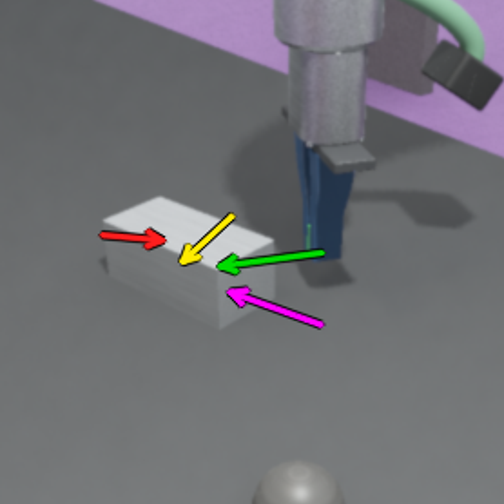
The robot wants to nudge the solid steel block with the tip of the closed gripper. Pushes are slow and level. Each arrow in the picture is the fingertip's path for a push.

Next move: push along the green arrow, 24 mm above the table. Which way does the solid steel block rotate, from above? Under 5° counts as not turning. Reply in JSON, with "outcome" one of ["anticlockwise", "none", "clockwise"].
{"outcome": "clockwise"}
